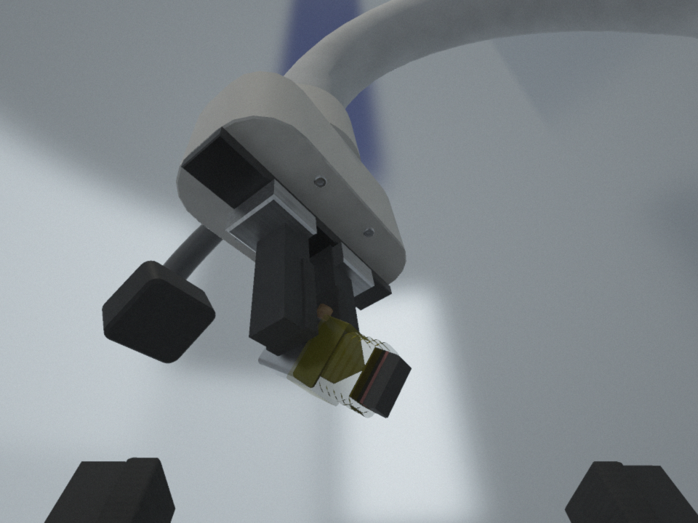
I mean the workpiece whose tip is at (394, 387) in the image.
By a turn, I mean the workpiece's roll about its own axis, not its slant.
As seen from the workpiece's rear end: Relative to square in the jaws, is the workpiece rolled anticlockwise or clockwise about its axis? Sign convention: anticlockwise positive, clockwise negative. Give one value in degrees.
5
